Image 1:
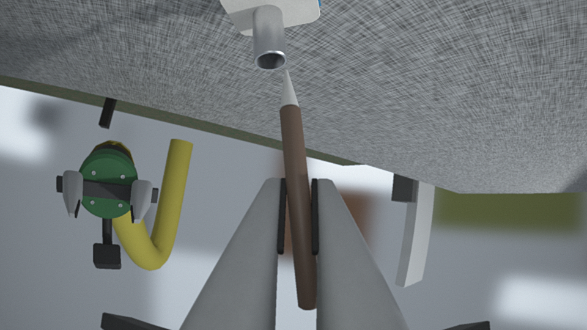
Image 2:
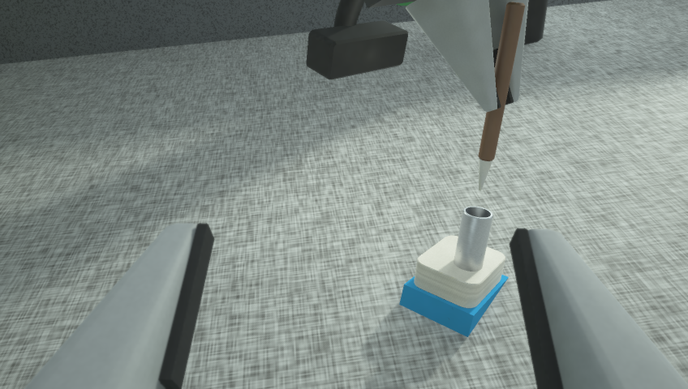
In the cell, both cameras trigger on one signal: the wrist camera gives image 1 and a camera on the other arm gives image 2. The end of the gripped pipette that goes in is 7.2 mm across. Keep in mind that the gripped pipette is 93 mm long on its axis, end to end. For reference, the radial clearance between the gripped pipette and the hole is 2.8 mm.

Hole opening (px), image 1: (270,61)
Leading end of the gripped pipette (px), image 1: (285,70)
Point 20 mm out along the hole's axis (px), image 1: (273,100)
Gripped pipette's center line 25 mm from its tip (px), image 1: (291,126)
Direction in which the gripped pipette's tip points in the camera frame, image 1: [-0.09, -0.98, 0.19]
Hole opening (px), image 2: (478,212)
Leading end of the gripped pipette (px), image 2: (479,190)
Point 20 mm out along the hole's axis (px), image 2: (485,176)
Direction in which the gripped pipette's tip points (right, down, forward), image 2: [-0.07, 0.92, 0.39]
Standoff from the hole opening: 0.91 cm
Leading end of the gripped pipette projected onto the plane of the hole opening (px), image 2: (476,205)
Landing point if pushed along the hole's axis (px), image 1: (284,53)
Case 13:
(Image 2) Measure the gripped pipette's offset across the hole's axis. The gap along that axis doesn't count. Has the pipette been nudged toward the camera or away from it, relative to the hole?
Away from it
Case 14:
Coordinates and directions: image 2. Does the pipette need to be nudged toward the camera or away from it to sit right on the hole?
Toward it
